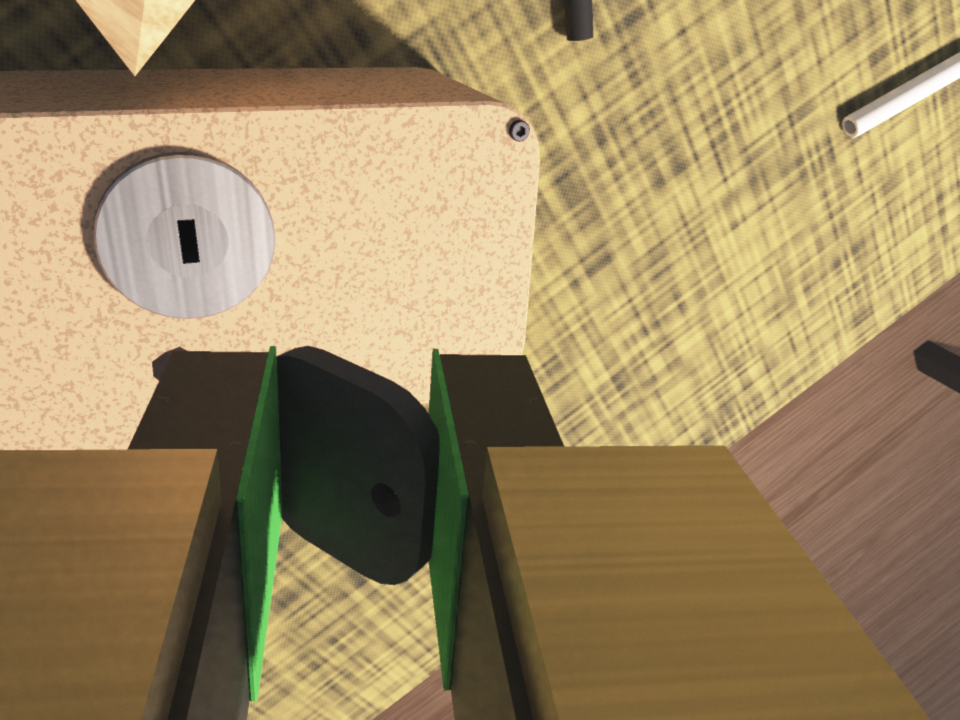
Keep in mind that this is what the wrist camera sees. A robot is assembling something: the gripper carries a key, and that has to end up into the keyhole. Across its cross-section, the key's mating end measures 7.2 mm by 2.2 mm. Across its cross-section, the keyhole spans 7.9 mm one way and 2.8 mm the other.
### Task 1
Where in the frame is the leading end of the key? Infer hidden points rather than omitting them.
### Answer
(159, 366)
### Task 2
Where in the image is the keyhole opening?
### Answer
(188, 241)
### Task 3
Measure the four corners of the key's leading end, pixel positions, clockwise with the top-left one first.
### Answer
(151, 361), (166, 356), (167, 370), (153, 376)
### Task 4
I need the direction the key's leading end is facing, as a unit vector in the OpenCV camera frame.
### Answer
[-0.82, -0.33, 0.47]
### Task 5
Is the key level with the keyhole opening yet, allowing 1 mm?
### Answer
no
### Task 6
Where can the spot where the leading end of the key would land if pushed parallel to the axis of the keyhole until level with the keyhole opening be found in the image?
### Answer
(149, 257)
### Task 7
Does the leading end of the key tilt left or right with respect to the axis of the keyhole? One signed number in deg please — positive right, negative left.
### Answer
-33
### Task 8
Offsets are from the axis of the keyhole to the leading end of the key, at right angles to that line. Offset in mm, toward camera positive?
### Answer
-2.1 mm
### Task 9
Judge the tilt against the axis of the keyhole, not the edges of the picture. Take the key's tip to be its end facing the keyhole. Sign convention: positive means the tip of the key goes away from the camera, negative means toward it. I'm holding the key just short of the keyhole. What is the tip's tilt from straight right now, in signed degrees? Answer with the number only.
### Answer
-3
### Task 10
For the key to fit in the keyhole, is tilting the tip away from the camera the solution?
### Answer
Yes
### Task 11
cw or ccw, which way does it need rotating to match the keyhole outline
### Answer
ccw
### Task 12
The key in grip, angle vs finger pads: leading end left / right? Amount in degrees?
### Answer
left, 48°
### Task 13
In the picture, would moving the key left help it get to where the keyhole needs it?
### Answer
No
